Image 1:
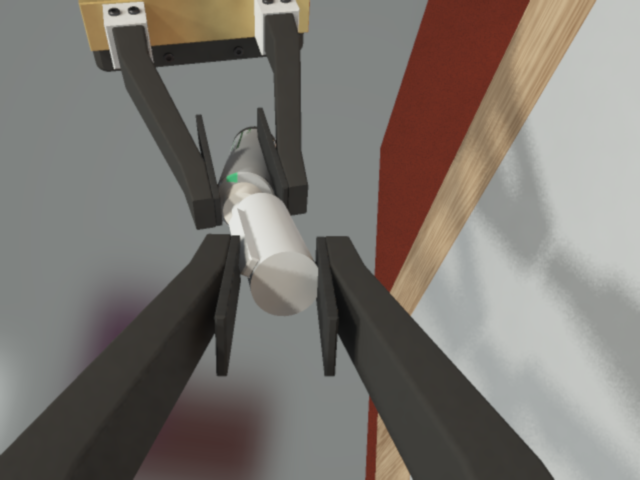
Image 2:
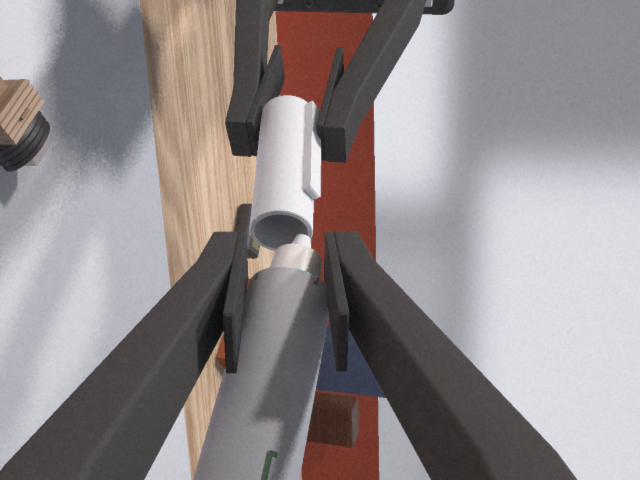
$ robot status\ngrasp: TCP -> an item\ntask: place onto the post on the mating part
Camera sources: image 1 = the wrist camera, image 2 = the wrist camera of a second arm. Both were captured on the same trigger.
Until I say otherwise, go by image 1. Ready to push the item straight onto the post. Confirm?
No. Swing the item's tail end 9° left, pivoting on its leading end. Shift the item 0.6 cm left and 0.1 cm to the far side. Then slide it straight on.
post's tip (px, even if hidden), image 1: (241, 218)
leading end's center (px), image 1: (261, 218)
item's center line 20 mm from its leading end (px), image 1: (269, 241)
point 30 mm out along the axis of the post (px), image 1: (234, 252)
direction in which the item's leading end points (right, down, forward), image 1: [-0.21, -0.36, 0.91]
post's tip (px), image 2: (302, 239)
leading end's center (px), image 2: (281, 232)
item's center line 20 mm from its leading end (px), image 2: (284, 181)
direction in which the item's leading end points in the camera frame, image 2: [-0.01, 0.78, -0.63]
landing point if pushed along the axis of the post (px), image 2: (280, 236)
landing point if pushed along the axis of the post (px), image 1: (261, 217)
